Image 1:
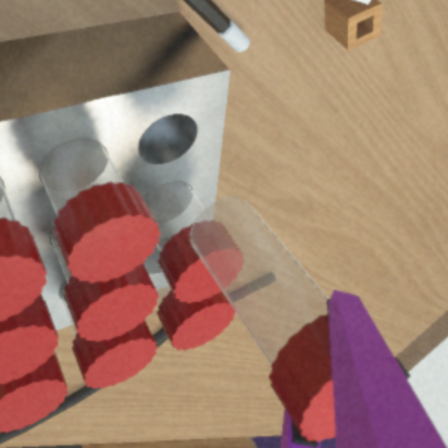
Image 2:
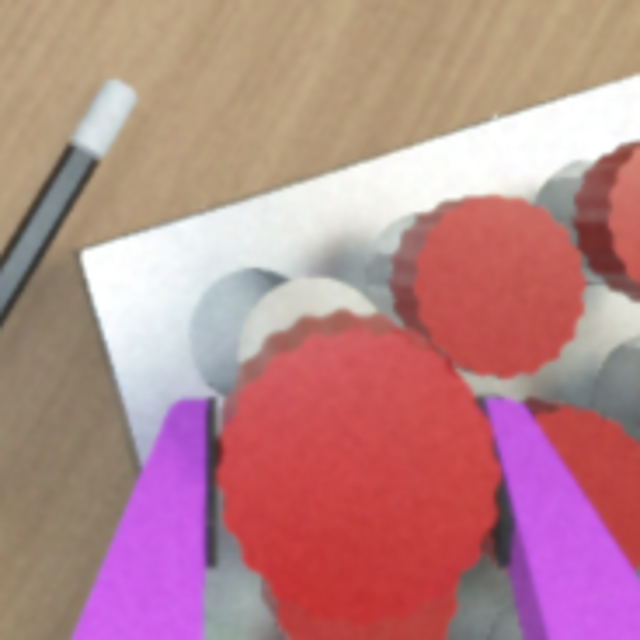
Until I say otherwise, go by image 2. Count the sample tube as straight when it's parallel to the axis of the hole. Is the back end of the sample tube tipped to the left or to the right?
left
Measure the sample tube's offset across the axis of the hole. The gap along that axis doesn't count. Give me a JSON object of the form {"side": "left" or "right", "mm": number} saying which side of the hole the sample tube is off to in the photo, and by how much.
{"side": "right", "mm": 1.6}
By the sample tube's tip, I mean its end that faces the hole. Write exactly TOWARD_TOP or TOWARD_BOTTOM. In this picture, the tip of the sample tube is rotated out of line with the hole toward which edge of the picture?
TOWARD_TOP
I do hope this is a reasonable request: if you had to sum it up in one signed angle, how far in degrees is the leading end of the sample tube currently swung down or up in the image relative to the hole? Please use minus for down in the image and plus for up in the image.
+4.6°
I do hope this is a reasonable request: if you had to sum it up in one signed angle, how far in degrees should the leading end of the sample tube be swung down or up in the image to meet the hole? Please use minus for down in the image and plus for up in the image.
-4.6°
